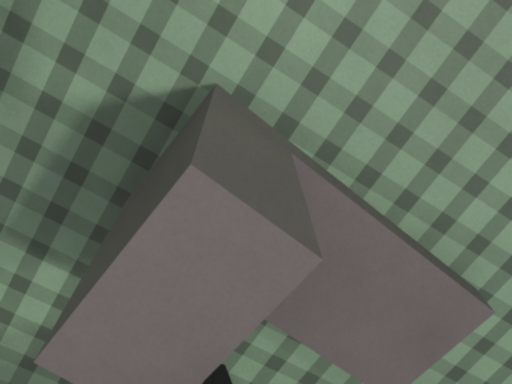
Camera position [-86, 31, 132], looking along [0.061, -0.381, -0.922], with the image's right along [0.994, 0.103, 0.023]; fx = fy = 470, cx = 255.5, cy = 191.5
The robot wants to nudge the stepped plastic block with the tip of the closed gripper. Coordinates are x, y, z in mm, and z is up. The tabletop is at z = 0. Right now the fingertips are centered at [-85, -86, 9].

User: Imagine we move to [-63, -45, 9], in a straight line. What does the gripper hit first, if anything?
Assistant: The stepped plastic block
